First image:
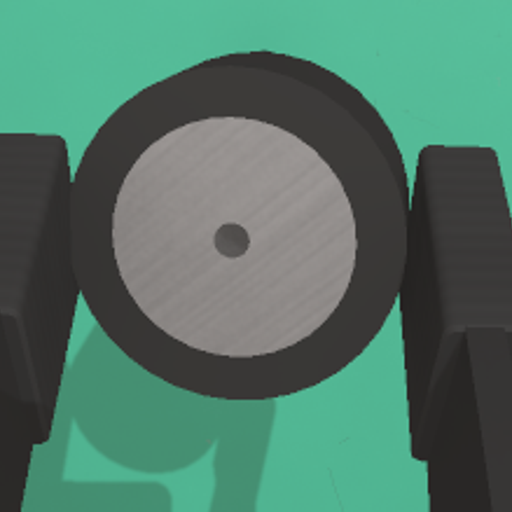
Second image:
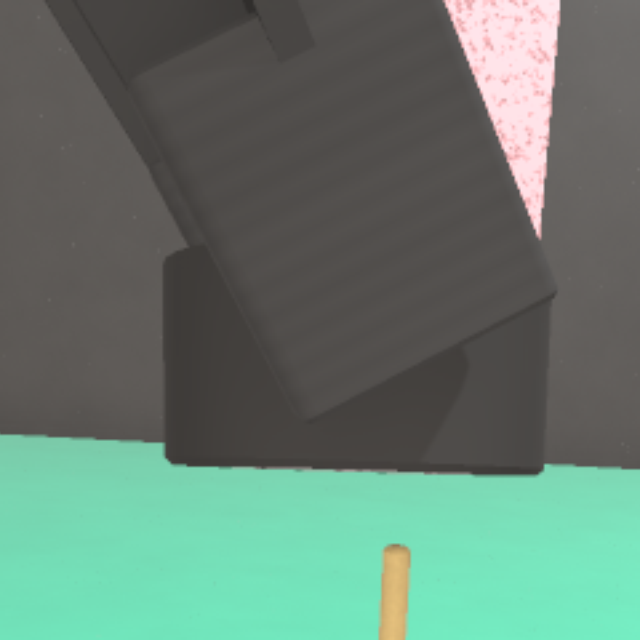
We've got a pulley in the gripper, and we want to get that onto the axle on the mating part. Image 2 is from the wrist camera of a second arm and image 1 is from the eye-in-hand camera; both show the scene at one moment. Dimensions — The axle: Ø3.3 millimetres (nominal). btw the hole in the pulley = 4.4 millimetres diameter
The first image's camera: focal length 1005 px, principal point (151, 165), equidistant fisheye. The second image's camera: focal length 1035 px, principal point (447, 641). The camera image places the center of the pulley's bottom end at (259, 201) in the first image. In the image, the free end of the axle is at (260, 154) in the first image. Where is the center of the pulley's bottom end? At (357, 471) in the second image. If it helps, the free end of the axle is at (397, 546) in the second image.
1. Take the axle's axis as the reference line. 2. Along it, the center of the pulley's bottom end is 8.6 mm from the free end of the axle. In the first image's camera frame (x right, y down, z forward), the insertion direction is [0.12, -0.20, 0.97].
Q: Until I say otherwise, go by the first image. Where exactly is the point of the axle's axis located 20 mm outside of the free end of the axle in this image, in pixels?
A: (259, 183)

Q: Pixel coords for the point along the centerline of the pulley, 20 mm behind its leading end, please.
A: (232, 239)

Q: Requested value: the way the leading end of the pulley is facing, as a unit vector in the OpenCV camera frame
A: [0.26, -0.19, 0.95]

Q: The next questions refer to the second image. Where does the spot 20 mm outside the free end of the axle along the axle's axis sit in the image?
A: (406, 370)

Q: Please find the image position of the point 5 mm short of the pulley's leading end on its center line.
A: (358, 426)

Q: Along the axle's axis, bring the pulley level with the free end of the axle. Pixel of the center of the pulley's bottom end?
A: (354, 545)

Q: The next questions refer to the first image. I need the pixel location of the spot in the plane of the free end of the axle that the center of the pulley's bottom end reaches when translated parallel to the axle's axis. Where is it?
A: (259, 187)

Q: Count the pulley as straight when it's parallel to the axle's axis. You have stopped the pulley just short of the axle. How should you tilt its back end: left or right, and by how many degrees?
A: Right, 8.5°

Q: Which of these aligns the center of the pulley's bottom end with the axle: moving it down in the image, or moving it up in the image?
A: Up

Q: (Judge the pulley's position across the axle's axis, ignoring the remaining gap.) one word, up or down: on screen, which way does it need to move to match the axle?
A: up
